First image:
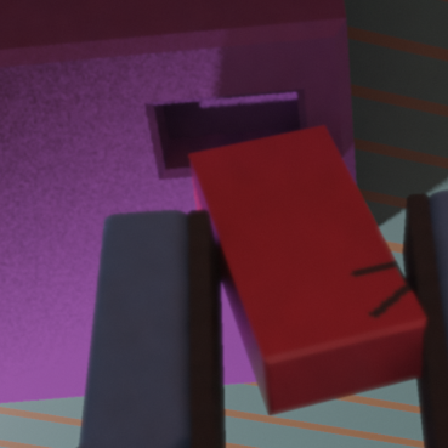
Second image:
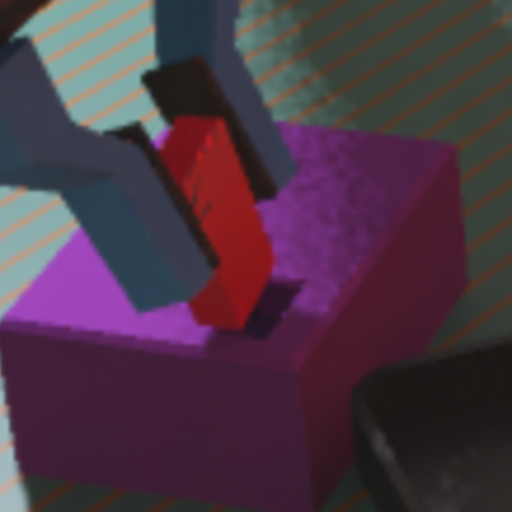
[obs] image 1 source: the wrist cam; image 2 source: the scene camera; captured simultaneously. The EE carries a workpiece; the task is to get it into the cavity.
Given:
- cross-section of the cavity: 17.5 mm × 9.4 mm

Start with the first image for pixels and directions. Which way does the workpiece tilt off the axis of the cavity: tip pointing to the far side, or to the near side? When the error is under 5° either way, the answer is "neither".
neither
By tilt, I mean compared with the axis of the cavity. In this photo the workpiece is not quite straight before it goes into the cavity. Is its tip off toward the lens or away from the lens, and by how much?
Toward the lens, 3.2°
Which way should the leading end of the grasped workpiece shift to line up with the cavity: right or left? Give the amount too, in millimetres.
left, 3.6 mm
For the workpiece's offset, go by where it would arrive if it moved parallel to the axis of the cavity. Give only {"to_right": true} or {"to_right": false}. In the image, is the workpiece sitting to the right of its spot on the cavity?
{"to_right": true}
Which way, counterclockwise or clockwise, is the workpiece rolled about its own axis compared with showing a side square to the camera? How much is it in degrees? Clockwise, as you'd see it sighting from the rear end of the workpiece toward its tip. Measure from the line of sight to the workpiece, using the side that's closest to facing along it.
clockwise, 14.3°
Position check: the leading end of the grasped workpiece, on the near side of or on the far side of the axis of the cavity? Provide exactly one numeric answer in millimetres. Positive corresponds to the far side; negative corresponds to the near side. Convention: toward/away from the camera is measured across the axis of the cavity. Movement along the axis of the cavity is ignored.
1.6
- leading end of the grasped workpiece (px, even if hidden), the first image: (258, 165)
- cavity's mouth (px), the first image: (229, 135)
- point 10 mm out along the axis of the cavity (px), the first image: (228, 180)
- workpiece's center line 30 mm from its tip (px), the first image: (332, 334)
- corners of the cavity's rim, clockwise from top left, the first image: (152, 108), (297, 95), (303, 161), (165, 173)
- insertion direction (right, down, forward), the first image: [-0.03, -0.63, 0.78]
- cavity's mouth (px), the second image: (259, 306)
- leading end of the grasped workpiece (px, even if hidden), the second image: (238, 294)
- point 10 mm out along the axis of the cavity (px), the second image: (253, 258)
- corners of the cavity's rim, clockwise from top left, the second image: (254, 276), (303, 283), (263, 337), (213, 329)
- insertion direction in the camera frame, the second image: [0.03, 0.87, 0.50]
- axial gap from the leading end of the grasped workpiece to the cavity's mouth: 4.3 mm
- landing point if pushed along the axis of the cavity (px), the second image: (240, 315)
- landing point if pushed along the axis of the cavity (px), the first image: (258, 146)
